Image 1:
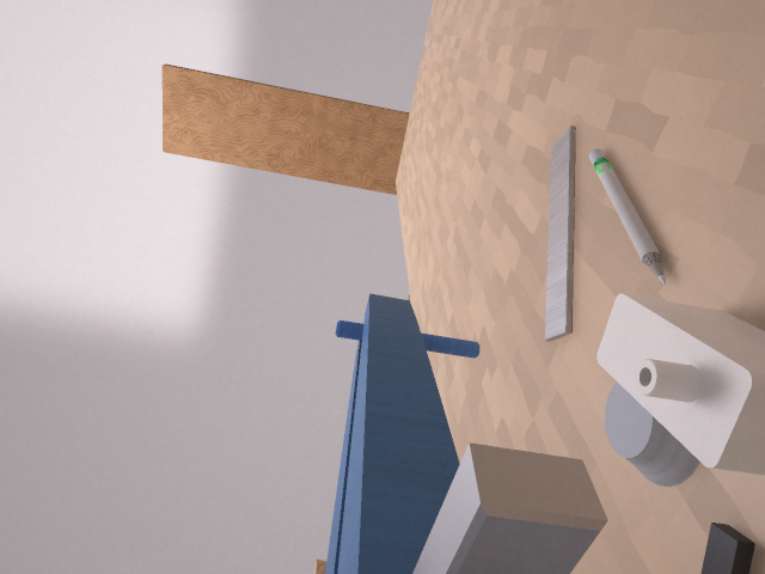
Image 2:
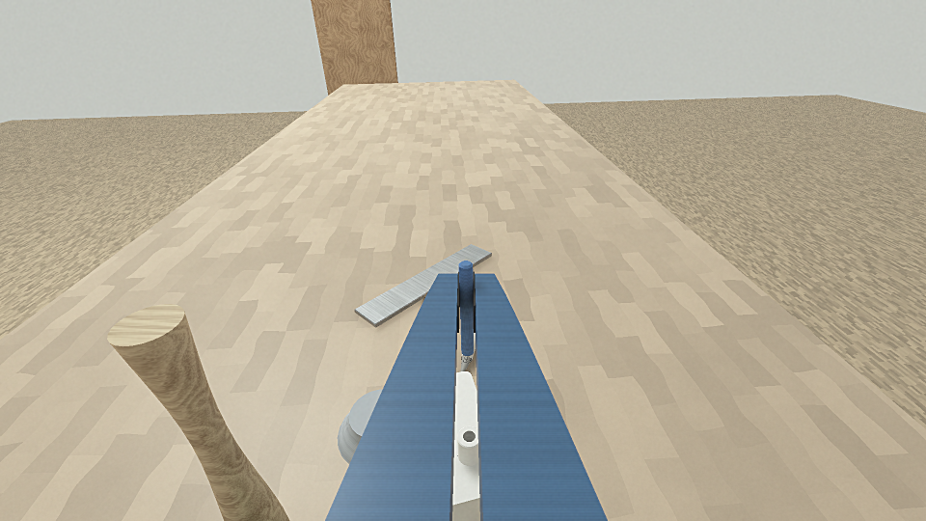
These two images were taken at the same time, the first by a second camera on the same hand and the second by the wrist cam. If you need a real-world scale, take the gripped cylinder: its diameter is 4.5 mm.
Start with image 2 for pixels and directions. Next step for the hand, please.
It's lined up and straight, so push it straight in.
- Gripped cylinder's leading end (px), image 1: (478, 350)
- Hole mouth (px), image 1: (645, 376)
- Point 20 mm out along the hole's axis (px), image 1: (578, 366)
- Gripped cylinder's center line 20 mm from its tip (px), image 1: (406, 339)
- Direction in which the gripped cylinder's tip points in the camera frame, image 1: [0.98, 0.16, 0.10]
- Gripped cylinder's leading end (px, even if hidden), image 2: (467, 353)
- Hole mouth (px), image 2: (469, 436)
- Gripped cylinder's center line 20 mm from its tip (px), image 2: (466, 310)
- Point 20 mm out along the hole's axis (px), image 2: (468, 405)
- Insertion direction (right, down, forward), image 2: [0.02, 0.86, 0.52]
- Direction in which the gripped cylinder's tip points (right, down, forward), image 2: [0.02, 0.86, 0.52]
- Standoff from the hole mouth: 49 mm
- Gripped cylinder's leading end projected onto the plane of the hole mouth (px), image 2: (469, 436)
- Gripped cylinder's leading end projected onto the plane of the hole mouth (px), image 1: (645, 376)
